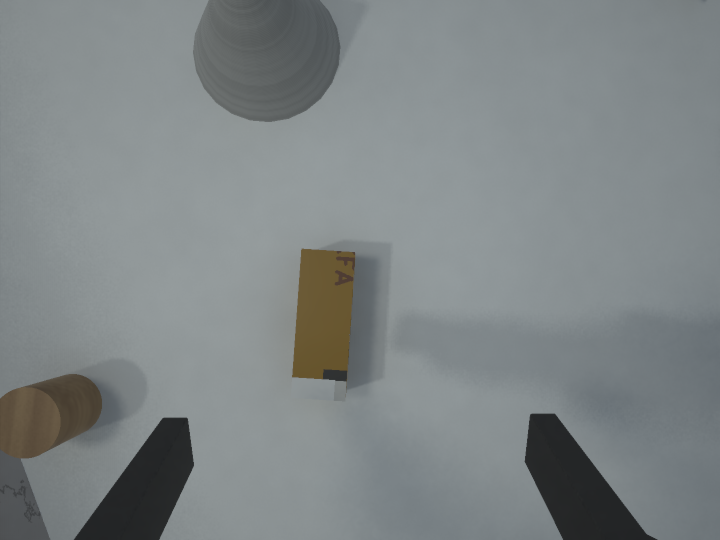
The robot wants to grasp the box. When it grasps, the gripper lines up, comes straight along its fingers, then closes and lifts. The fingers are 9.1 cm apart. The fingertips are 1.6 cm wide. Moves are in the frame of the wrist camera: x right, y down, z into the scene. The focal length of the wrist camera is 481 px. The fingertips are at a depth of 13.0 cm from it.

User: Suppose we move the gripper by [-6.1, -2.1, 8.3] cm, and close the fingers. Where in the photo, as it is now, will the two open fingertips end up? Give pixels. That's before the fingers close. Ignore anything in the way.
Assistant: [118, 327] and [324, 325]

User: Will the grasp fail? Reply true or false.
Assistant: true

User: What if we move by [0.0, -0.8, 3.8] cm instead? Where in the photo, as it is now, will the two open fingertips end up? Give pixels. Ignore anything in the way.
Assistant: [229, 381] and [489, 378]

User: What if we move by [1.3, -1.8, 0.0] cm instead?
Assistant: [238, 375] and [574, 372]

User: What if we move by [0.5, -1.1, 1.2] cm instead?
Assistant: [221, 391] and [529, 388]

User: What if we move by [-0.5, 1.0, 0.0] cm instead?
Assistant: [171, 478] and [507, 474]

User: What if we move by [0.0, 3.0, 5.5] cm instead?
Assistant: [241, 469] and [477, 466]

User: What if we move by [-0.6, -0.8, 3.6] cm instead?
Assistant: [209, 382] and [472, 379]
